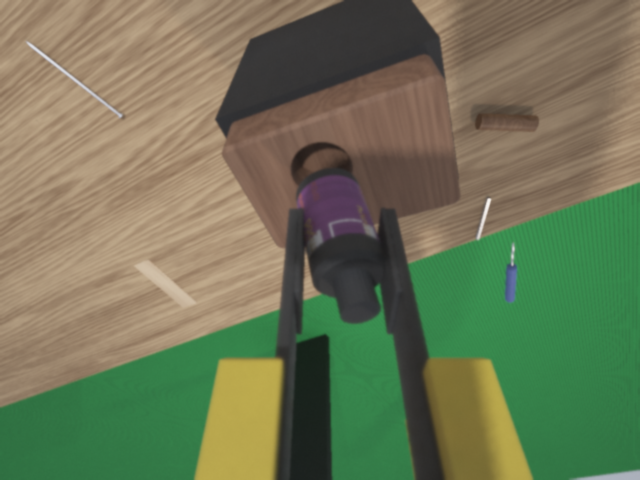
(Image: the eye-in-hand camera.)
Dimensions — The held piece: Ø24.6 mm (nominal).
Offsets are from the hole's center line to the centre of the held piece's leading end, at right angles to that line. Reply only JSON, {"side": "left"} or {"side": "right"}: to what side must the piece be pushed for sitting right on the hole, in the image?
{"side": "left"}

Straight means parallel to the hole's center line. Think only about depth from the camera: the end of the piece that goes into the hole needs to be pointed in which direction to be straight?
Away from the camera

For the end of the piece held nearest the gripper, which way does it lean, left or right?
right
